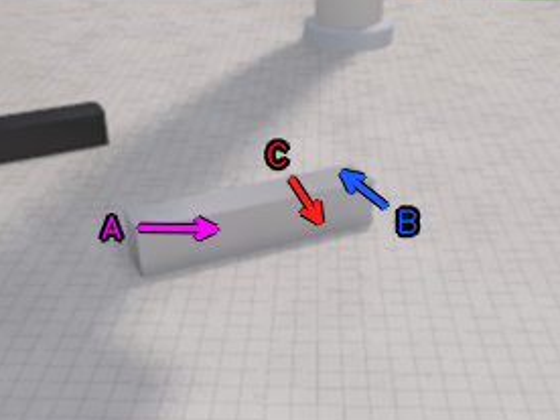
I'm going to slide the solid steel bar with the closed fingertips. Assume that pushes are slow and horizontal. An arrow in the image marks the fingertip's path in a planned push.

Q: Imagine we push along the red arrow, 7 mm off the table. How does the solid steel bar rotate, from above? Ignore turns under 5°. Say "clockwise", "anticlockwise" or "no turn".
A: clockwise

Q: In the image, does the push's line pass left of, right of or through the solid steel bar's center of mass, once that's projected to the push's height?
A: Right of it

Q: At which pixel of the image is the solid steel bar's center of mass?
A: [254, 217]

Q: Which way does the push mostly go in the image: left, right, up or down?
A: down

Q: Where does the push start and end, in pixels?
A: From [292, 179] to [319, 220]
